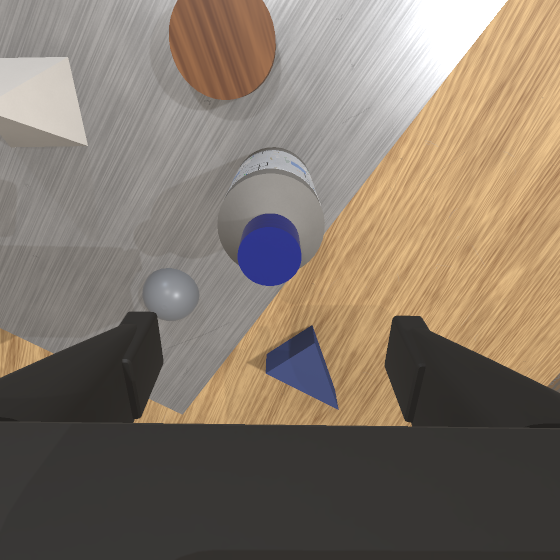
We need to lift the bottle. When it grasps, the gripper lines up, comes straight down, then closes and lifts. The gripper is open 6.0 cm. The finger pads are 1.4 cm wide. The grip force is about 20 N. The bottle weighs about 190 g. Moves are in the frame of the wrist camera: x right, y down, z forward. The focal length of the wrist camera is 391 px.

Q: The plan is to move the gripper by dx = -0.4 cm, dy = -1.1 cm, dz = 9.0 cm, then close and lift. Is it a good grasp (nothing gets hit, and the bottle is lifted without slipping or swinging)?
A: No.

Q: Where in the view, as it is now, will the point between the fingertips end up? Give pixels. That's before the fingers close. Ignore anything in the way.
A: [269, 290]

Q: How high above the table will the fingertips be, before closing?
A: 11.8 cm

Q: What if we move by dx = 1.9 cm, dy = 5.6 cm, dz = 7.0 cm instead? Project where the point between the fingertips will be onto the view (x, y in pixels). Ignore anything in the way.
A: [320, 440]

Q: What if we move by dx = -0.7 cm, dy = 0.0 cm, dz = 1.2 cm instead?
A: [252, 333]

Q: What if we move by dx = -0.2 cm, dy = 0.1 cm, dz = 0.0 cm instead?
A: [267, 344]

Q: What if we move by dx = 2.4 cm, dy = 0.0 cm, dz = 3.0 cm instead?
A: [345, 326]

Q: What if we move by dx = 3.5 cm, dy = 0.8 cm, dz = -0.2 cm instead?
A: [409, 372]

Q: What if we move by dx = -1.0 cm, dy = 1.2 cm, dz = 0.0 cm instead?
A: [237, 384]

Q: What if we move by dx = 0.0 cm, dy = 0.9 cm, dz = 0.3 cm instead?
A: [274, 372]
